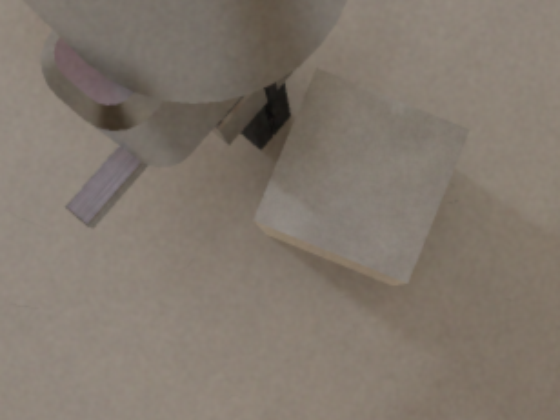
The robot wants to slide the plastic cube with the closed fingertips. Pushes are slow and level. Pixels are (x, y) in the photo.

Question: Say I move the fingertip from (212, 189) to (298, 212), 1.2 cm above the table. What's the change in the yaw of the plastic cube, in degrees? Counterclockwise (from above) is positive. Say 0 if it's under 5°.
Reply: 12
